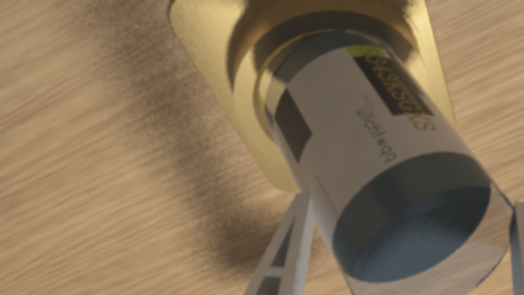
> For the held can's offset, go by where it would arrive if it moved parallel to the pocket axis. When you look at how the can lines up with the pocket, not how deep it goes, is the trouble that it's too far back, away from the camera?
No

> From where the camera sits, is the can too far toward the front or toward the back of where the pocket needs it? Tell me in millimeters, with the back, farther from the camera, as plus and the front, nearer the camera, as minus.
-11.5 mm

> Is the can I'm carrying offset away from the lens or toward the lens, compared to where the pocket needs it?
It's offset toward the lens.

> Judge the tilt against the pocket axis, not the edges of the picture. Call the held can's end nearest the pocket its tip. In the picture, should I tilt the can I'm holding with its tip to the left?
No

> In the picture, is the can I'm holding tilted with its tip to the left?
Yes
